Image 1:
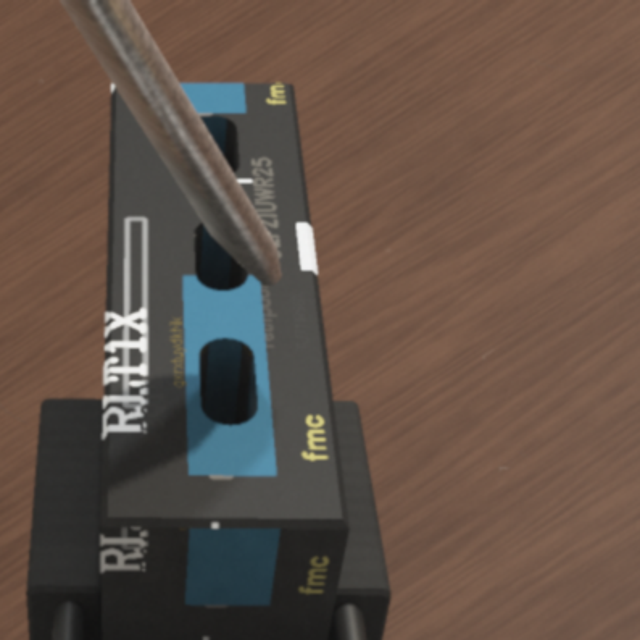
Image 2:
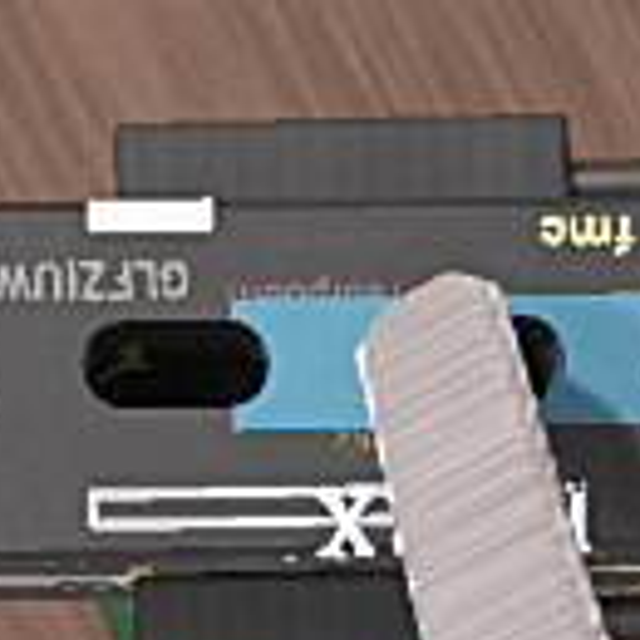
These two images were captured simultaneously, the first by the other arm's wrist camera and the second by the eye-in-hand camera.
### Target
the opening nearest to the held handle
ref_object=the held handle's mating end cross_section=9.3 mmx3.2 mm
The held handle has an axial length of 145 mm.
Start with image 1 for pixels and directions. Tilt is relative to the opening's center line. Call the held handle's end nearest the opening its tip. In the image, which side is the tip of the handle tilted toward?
Right

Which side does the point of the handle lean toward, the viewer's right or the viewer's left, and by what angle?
The viewer's right, 28°

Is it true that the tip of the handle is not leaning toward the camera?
Yes

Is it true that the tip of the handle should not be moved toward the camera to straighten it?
No

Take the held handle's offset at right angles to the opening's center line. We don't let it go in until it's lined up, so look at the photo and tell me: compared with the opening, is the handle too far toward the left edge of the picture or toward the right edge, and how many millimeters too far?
Toward the right edge, 2.0 mm

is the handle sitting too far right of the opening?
yes

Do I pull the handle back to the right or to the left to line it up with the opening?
left

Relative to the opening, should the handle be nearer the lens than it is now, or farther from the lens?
Nearer

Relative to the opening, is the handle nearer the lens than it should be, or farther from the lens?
Farther

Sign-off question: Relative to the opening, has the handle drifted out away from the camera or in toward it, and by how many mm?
Out away from the camera, 3.8 mm

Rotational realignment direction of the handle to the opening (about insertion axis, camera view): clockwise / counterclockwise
clockwise

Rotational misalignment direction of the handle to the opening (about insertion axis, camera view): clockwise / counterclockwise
counterclockwise
